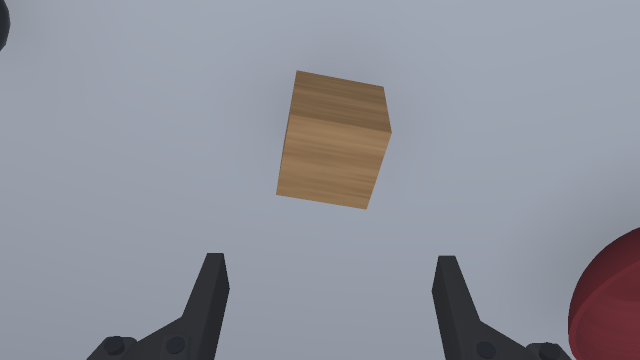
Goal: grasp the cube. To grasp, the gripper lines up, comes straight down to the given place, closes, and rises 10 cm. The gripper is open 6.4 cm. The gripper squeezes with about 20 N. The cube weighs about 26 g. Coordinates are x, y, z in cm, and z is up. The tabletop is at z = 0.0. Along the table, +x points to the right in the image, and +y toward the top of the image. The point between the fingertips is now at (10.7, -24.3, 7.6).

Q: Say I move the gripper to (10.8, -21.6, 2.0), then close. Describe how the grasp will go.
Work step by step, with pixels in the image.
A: Open fingertips: (246, 105) and (422, 106)
Their height above the table: 2.0 cm
Way in: clear.
The fingers overlap it by 1.5 cm from their tips.
Width at the pads: 3.6 cm
Once gripped, the pads press on it about 5° from head-on.
Weight: about 26 g
Center of mass: (331, 139), 1.5 cm horizontally from the middle of where it's gripped
The pads can hold that.
Answer: It's held firmly, and lifts cleanly.

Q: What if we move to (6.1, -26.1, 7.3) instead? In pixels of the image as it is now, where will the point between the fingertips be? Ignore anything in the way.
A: (193, 302)

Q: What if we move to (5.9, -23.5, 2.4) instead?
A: (206, 153)
